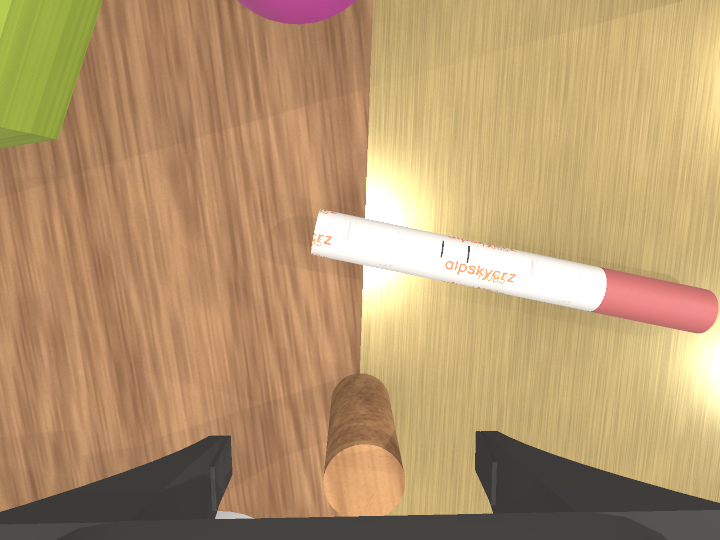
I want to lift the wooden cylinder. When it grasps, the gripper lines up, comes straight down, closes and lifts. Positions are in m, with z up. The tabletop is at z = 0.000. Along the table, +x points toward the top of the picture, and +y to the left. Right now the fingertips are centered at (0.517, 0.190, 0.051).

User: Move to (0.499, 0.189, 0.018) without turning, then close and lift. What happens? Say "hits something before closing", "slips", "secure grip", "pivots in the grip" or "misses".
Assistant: secure grip
